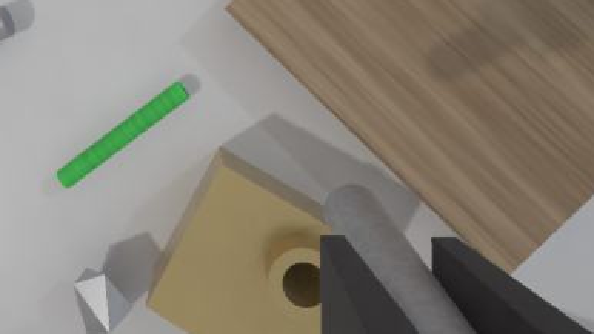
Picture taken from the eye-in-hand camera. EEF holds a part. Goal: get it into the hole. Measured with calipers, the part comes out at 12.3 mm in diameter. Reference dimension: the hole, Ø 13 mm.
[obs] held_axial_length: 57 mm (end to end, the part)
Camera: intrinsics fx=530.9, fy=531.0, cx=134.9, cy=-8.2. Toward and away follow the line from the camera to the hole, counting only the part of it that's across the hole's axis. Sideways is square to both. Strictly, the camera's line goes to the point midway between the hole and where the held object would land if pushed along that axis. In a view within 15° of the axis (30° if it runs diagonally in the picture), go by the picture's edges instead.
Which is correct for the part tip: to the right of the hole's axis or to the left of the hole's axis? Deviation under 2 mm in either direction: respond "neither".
right
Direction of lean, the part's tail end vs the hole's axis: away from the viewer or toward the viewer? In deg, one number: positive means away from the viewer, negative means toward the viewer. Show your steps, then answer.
If it were straight, the part would be seen about 22° from end-on
It's seen about 27° from end-on
Its tail end leans 27 - 22 = 5° away from the viewer, so its tip points toward the viewer
Final answer: 5
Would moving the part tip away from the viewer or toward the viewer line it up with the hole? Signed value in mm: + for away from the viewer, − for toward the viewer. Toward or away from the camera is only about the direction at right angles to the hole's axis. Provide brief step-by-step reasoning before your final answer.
Tip at [352, 211], hole at [304, 285]
Gap along the axis ≈ 42.0 mm
Pushed straight in, it lands at [312, 163]
Its miss has a component of 105.0 px toward the viewer
Scale that way ≈ 3.59 px/mm
Offset = 105.0 / 3.59 = 29.2 mm
Final answer: 29.2
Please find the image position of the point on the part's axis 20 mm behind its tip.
[381, 260]
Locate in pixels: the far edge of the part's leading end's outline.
[366, 236]
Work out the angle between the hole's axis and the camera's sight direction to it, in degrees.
26
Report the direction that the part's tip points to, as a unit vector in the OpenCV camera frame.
[0.15, -0.03, 0.99]
